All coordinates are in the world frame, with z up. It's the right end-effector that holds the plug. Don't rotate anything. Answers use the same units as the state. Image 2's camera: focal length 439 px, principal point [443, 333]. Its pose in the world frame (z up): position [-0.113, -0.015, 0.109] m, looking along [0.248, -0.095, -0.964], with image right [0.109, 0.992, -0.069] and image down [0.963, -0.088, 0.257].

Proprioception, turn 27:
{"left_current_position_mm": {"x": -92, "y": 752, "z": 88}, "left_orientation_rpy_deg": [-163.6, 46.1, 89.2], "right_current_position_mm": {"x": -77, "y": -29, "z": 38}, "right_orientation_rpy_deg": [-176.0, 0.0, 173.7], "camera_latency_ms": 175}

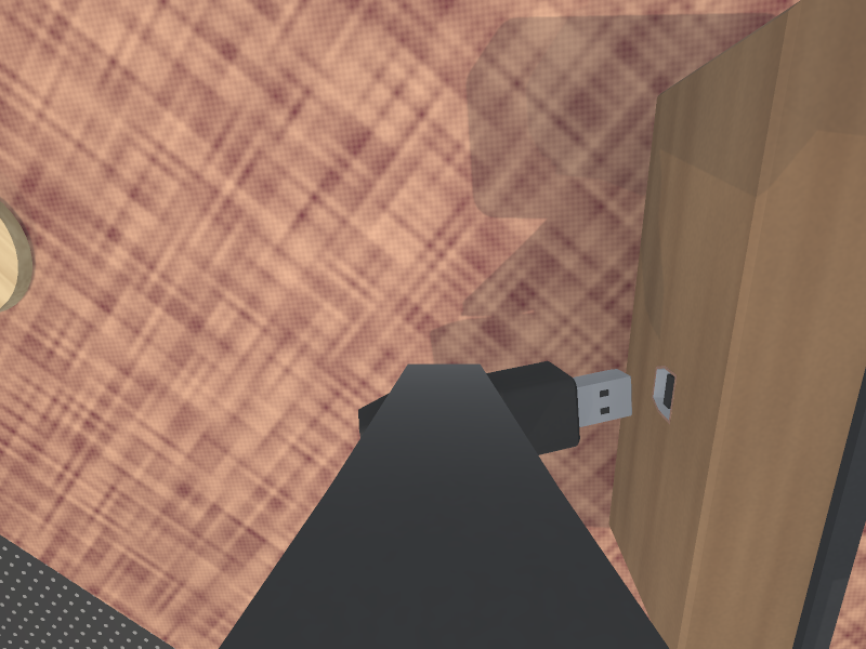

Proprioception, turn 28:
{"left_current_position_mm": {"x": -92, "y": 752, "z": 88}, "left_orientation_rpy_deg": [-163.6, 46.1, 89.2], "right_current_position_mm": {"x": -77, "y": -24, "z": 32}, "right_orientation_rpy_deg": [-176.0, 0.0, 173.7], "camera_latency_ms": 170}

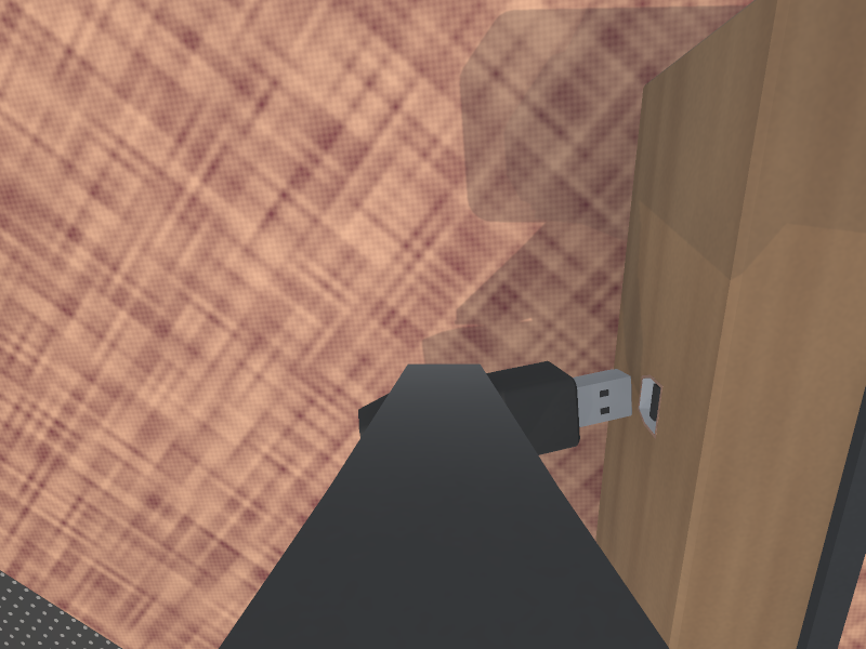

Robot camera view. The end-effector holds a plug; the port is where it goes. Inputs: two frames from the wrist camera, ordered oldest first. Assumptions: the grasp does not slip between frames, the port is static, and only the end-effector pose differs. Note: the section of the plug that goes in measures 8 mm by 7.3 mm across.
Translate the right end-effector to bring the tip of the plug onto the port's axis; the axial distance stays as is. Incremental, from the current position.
{"x": 0, "y": 0, "z": 6}

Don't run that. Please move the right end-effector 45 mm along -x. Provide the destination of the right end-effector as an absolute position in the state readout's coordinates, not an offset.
{"x": -122, "y": -24, "z": 32}

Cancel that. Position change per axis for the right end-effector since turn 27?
{"x": 0, "y": 5, "z": -6}
